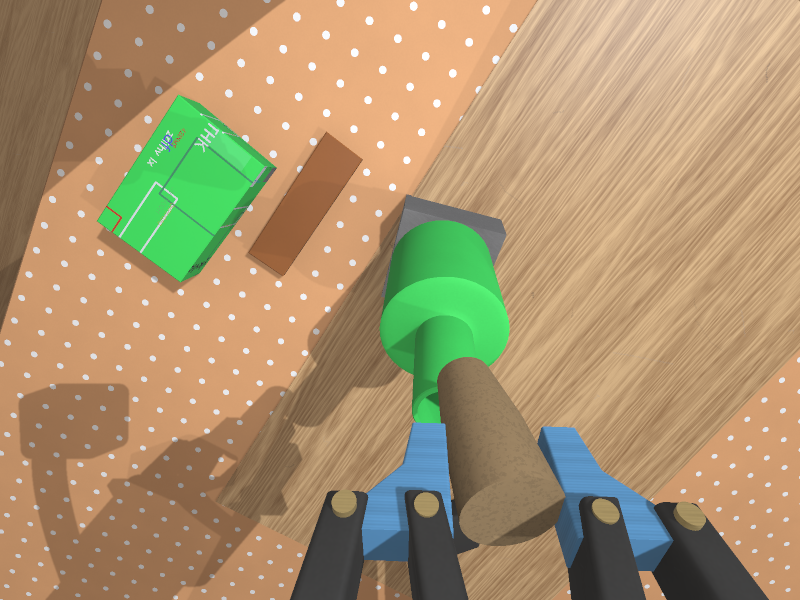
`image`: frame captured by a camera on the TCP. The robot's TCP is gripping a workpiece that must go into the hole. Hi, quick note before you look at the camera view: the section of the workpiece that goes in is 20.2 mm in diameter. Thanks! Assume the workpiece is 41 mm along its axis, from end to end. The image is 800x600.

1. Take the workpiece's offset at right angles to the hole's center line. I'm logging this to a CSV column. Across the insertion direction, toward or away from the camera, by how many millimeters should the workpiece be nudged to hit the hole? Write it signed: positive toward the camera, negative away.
-27.7

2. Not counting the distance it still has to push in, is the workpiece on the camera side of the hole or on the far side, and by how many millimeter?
On the camera side, 27.7 mm.

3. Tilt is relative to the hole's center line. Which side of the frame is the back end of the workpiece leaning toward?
Right

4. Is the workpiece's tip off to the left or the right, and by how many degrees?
The left, 9°

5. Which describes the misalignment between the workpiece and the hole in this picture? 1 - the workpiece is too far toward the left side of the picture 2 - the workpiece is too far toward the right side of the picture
2

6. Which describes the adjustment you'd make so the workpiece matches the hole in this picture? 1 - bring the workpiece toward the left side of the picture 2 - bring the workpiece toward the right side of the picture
1

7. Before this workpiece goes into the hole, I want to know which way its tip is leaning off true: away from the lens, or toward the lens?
Away from the lens

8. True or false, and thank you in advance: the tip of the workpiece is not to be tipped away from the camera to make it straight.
True
